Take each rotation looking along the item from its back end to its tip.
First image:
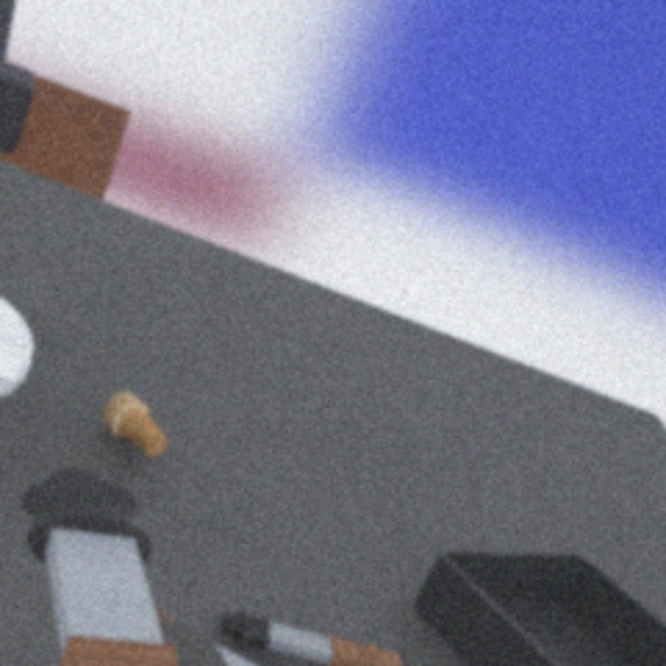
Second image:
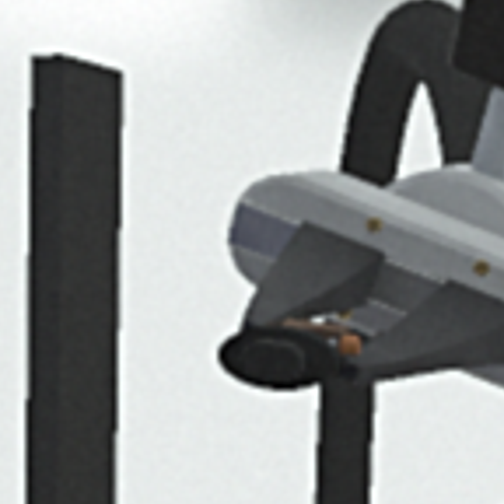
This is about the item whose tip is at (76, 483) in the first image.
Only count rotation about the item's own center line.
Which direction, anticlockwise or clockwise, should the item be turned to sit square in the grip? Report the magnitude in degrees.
15.5° anticlockwise
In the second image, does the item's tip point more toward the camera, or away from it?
Toward
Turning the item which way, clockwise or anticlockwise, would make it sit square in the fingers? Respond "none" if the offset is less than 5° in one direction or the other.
Anticlockwise
